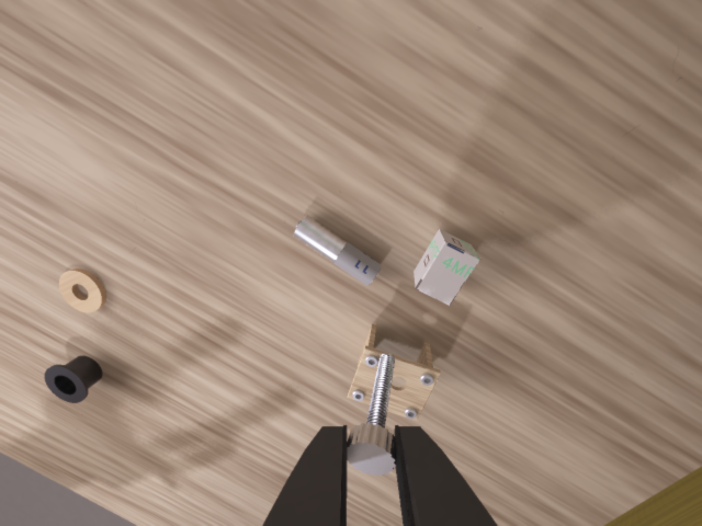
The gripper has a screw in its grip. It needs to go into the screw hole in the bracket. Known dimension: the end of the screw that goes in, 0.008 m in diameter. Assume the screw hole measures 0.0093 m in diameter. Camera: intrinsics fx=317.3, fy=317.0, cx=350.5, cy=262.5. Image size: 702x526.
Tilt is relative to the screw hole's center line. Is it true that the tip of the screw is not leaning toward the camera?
No

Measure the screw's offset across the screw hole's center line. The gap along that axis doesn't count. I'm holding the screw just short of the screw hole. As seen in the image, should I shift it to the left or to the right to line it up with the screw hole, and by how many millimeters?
To the right, 6 mm

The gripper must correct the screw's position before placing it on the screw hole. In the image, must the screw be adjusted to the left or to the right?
To the right

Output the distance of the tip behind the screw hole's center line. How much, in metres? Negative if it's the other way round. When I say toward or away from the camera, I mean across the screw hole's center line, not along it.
-0.017

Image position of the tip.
(387, 358)

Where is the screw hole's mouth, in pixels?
(398, 383)

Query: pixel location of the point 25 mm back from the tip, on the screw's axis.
(380, 398)

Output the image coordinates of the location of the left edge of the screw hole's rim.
(389, 382)

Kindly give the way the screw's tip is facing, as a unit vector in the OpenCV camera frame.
[0.23, -0.44, 0.87]

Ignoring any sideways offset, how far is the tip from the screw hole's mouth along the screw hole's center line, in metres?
0.003 m

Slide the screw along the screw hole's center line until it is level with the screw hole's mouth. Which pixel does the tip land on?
(387, 355)

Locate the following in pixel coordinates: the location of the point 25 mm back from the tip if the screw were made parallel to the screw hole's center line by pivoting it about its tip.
(385, 393)

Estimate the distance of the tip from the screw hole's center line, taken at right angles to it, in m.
0.018
